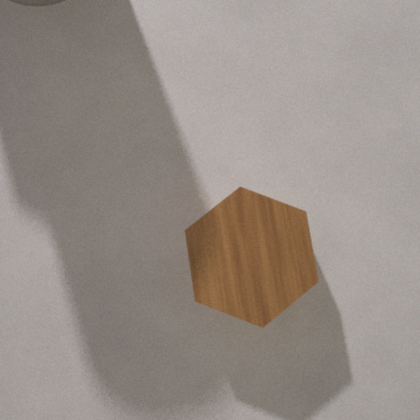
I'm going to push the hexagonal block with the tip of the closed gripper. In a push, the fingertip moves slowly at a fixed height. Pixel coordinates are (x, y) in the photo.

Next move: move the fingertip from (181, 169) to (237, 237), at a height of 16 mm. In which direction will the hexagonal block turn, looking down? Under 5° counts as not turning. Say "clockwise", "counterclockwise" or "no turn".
no turn
